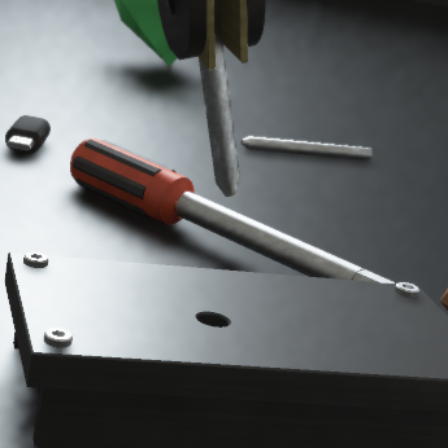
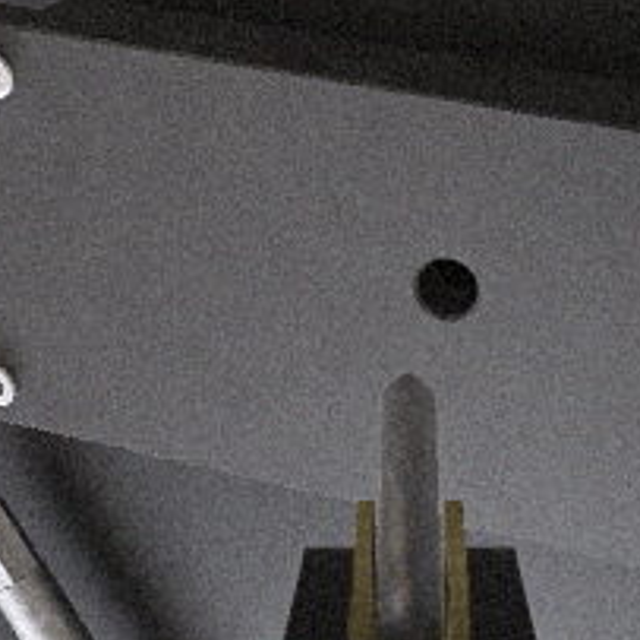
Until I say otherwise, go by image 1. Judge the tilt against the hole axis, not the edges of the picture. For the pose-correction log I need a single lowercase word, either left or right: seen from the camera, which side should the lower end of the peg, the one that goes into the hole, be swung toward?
left
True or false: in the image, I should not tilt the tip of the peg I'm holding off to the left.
False
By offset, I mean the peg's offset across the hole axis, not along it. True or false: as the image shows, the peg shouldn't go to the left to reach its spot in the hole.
True
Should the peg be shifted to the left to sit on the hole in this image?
No
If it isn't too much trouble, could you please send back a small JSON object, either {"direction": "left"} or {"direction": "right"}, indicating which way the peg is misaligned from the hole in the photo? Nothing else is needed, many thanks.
{"direction": "left"}
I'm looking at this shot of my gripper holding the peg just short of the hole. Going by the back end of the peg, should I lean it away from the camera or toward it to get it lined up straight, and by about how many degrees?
Toward the camera, 4°
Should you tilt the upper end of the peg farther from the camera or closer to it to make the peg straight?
closer
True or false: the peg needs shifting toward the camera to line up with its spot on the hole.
False
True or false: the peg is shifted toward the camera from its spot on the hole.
True
